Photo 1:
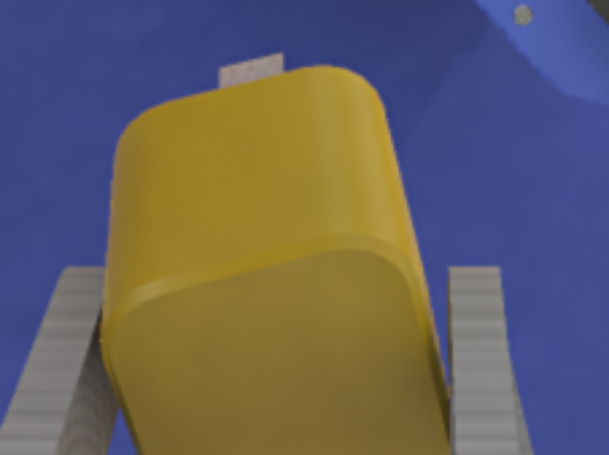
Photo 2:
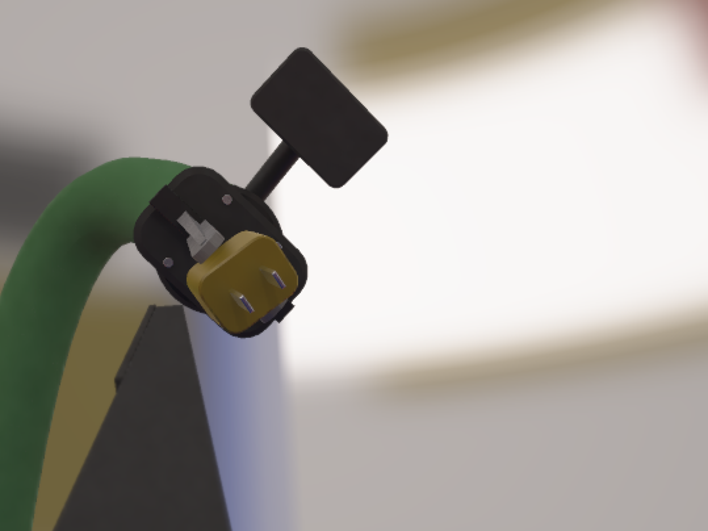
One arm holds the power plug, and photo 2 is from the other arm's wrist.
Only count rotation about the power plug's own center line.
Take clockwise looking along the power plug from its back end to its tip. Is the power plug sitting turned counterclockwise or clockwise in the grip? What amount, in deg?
11° counterclockwise

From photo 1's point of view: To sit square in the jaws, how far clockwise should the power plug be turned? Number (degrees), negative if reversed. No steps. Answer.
11

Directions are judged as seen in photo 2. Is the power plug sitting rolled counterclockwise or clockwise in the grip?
clockwise

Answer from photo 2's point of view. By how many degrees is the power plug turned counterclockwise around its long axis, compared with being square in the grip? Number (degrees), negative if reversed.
-11
